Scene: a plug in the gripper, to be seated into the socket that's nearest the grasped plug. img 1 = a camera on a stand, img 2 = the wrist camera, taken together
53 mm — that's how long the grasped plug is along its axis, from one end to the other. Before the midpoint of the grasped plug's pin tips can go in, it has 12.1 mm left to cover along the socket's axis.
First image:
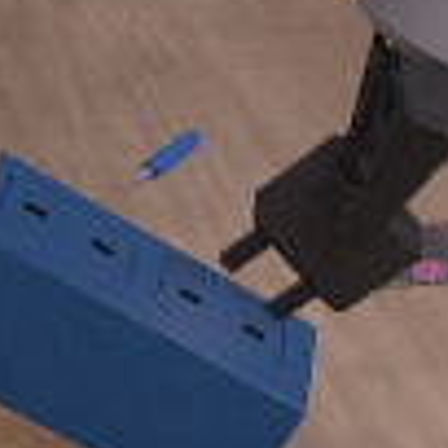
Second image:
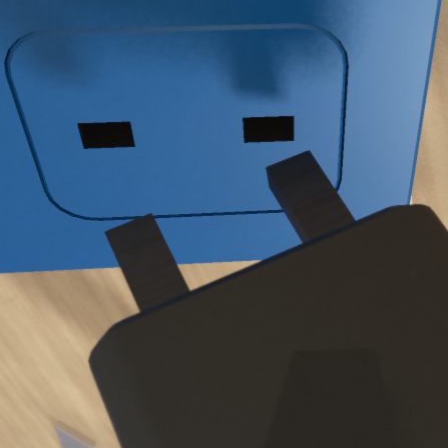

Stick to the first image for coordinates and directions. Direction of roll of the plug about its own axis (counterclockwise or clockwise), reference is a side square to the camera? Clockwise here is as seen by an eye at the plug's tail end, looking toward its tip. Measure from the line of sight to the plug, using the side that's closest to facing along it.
Counterclockwise

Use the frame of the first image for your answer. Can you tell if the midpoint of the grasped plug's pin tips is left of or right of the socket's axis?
Right

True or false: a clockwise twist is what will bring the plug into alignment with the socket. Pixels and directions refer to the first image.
True

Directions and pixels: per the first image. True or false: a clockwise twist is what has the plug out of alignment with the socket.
False

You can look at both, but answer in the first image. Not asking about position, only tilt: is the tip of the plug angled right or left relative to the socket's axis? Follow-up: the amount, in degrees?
Left, 21 deg

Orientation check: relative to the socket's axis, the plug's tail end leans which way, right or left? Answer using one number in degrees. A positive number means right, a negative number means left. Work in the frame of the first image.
21

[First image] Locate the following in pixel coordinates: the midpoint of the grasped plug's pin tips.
[248, 289]

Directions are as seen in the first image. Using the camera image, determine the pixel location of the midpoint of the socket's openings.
[222, 314]

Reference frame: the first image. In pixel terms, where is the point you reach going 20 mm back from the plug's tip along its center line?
[298, 253]

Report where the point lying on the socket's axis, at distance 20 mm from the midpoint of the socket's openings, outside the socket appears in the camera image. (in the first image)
[253, 264]

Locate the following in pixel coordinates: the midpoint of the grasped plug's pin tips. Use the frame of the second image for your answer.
[210, 197]

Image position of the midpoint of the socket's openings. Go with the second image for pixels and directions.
[188, 132]

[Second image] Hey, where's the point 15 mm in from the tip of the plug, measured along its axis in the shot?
[256, 281]

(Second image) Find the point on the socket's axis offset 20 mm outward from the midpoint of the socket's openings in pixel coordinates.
[188, 244]

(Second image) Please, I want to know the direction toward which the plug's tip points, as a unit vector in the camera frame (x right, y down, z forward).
[-0.45, -0.74, 0.50]

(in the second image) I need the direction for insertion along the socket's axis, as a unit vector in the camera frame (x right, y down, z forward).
[-0.10, -0.81, 0.58]

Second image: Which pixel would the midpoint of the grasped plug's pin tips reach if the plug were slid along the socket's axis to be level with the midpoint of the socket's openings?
[209, 132]

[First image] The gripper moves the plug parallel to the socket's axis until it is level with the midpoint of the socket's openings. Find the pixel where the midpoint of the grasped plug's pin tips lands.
[230, 319]

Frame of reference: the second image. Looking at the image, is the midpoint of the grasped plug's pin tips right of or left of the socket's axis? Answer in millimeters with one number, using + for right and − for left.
3

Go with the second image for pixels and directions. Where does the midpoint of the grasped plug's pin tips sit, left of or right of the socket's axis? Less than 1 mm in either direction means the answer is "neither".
Right
